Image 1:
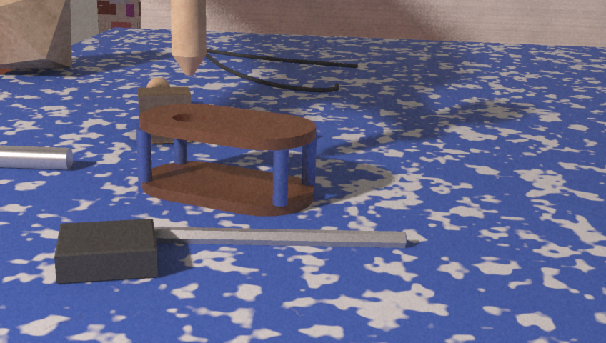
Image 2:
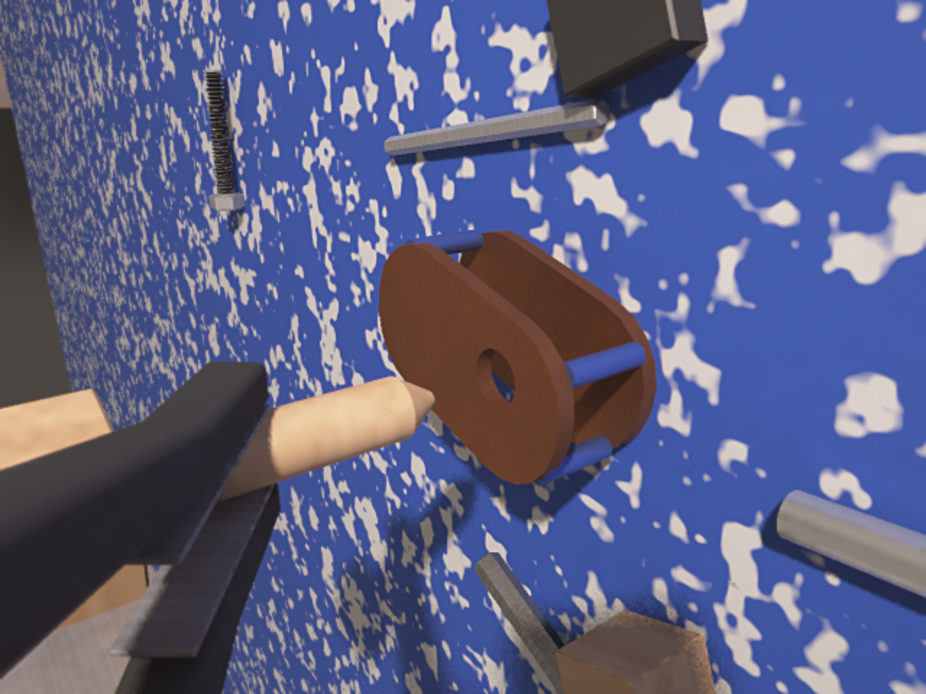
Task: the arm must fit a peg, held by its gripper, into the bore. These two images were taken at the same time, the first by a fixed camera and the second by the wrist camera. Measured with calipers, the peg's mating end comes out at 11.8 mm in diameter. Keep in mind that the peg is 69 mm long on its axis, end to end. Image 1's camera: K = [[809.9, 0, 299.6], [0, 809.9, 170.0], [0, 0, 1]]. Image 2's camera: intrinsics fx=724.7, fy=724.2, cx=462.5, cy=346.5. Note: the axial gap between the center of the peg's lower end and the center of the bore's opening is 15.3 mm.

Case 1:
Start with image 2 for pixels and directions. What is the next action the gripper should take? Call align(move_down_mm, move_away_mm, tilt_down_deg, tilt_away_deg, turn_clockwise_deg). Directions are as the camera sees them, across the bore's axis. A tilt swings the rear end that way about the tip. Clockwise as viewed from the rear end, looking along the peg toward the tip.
align(-0.1, -0.2, 0, 0, 0)
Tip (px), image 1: (189,74)
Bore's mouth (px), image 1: (189,117)
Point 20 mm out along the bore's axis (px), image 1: (188,61)
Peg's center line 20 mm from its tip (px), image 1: (188,16)
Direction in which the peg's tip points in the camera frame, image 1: [-0.02, 0.95, 0.31]
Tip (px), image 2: (430,398)
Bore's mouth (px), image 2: (495,378)
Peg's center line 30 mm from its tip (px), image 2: (277,444)
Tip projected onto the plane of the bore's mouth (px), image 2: (494,379)
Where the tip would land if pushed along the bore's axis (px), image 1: (190,117)
